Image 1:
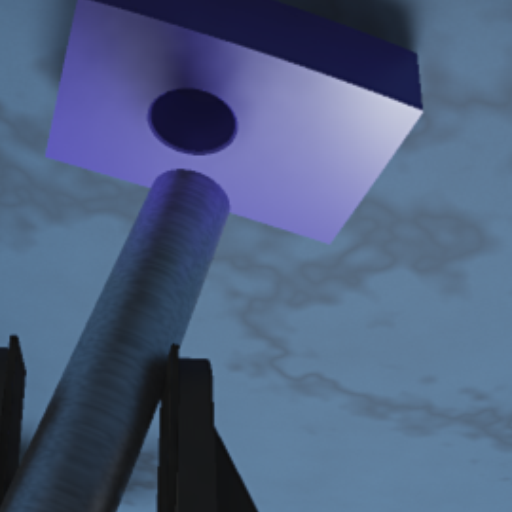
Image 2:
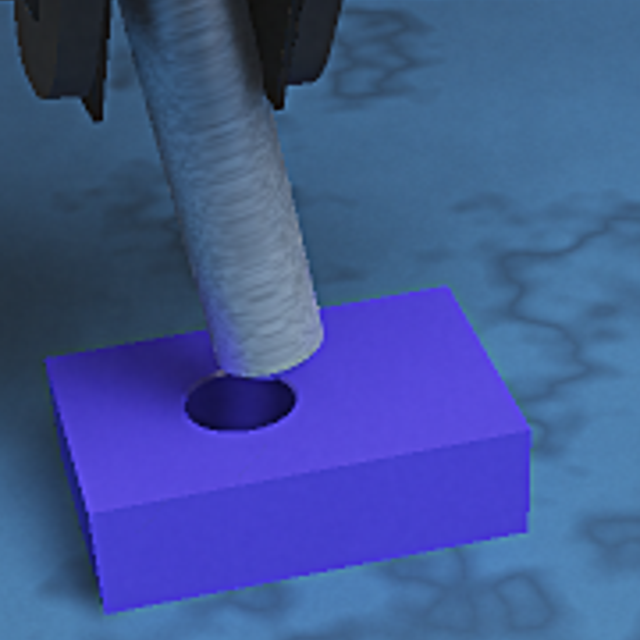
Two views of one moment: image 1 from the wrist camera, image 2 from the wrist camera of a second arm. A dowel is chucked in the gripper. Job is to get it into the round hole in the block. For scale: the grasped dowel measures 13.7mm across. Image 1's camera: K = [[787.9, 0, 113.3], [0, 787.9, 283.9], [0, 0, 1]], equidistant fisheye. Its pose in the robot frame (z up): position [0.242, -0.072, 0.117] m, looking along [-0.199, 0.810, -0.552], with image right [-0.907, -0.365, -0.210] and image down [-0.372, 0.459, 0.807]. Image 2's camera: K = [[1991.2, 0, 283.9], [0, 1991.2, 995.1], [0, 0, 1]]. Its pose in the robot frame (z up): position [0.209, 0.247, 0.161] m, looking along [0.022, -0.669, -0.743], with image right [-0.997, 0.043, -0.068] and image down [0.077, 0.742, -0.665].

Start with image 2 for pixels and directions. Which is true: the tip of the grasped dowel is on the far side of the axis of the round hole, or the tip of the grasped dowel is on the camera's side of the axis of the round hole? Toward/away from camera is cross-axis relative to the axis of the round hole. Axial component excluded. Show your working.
Image 2: tip at (272,358), round hole at (239,399)
Image 1: tip at (193,193), round hole at (192,122)
Let g be the gap along the axis, d the offset away from image 2's camera, and s the offset to the right in image 2
s ≈ 4.6 mm
In image 2 it looks 4.5 mm out along the axis: 0.85 g + 0.52 d - 0.01 s = 4.5
In image 1 it looks 11.6 mm out along the axis: 0.69 g - 0.69 d + 0.21 s = 11.6
Solving: g = 9.2 mm, d = -6.2 mm
Answer: Camera's side

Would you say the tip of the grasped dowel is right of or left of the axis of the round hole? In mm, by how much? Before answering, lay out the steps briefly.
Tip at (272,358), round hole at (239,399)
Gap along the axis ≈ 9.1 mm
Pushed straight in, it lands at (277,422)
Its miss has a component of 35.9 px right
Scale that way ≈ 7.74 px/mm
Offset = 35.9 / 7.74 = 4.6 mm
Answer: 4.6 mm right

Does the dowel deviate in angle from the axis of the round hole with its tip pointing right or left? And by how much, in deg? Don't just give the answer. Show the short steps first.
Tip at (272,358)
30 mm back along its center line: (213,124)
If it were straight, that would be at (253,119)
The difference has a component of 40.5 px left
At about 8.79 px/mm, that's 40.5 / 8.79 = 4.6 mm
Its rear end leans asin(4.6 / 30) = 9° that way, so its tip points right
Answer: 9° right

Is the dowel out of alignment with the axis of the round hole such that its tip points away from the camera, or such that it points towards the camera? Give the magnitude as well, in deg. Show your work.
If it were straight, the dowel would be seen about 60° from end-on
It's seen about 61° from end-on
Its rear end leans 61 - 60 = 1° away from the camera, so its tip points towards the camera
Answer: 1° towards
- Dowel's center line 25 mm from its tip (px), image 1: (146,305)
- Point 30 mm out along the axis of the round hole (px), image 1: (161,264)
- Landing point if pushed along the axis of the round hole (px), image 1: (200,155)

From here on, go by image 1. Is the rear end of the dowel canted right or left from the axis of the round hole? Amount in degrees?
8° left
